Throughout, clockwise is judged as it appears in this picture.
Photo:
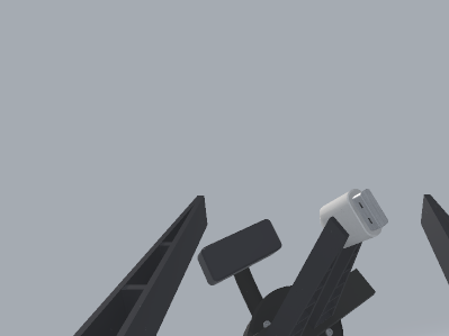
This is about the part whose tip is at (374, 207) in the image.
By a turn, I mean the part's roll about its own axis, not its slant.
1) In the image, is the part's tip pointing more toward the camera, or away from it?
toward
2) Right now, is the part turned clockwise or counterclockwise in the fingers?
counterclockwise
